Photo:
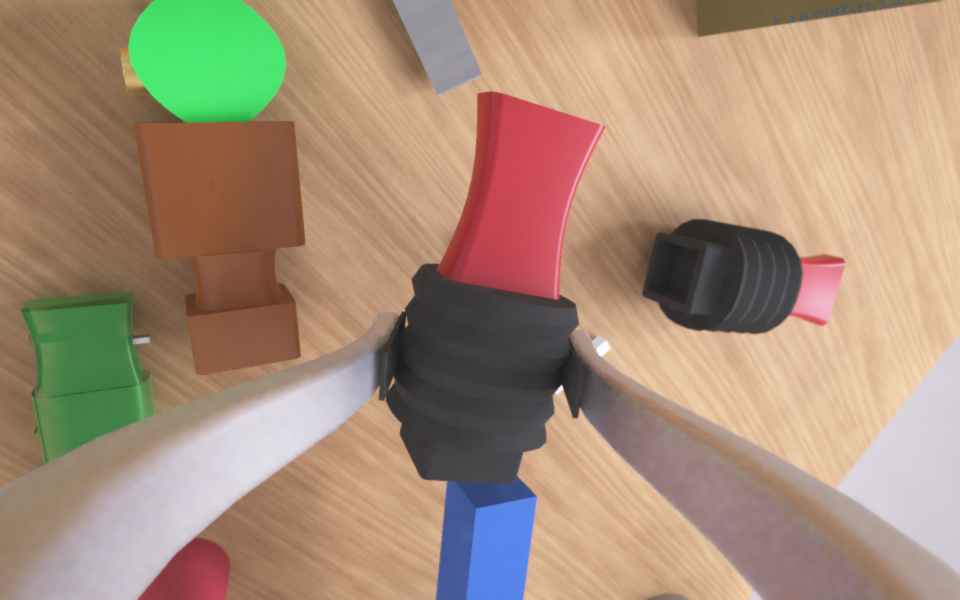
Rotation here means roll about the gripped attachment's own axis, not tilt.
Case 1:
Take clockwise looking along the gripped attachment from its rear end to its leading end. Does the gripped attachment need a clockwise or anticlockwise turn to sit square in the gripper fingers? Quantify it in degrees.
Clockwise, 20.1°

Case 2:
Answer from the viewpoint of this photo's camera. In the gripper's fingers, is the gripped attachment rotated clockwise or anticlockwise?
Anticlockwise
